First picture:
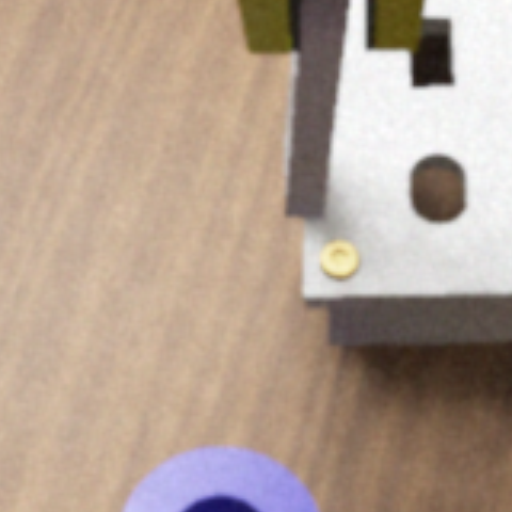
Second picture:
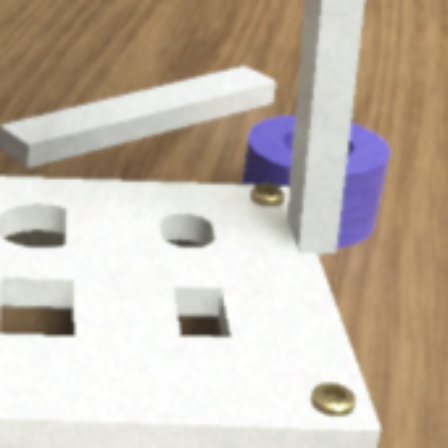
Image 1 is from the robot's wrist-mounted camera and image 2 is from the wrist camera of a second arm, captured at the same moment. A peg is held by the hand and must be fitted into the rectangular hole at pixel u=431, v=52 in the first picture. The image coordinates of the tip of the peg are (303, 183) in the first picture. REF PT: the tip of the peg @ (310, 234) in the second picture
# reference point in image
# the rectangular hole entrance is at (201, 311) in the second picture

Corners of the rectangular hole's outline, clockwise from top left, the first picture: (406, 16), (453, 16), (457, 88), (409, 88)
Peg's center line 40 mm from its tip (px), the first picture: (318, 41)
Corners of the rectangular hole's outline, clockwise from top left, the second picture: (172, 285), (221, 287), (232, 338), (179, 336)
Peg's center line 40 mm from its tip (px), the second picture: (332, 14)
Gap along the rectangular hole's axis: 0.5 mm
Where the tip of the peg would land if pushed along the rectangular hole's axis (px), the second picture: (310, 237)
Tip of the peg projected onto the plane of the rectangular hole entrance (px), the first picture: (304, 184)

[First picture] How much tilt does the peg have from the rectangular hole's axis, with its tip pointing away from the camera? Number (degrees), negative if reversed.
-1

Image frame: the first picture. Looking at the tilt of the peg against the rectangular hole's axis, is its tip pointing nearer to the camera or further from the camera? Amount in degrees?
Nearer, 1°

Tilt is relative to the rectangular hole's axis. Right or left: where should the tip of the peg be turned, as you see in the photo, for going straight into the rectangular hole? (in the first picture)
right

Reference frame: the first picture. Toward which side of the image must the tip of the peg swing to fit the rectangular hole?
Right

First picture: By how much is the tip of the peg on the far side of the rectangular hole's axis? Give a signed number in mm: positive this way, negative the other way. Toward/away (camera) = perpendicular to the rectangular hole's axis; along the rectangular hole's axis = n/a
-26.3

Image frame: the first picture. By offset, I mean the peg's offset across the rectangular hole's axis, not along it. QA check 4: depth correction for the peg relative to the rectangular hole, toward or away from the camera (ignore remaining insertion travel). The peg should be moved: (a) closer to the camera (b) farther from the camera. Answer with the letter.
b

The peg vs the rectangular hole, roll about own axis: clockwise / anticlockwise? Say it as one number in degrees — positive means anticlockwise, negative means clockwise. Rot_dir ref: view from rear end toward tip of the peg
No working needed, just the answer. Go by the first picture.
0

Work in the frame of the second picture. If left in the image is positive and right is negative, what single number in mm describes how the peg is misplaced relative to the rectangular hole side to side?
-15.8 mm

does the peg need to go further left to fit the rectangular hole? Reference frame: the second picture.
yes
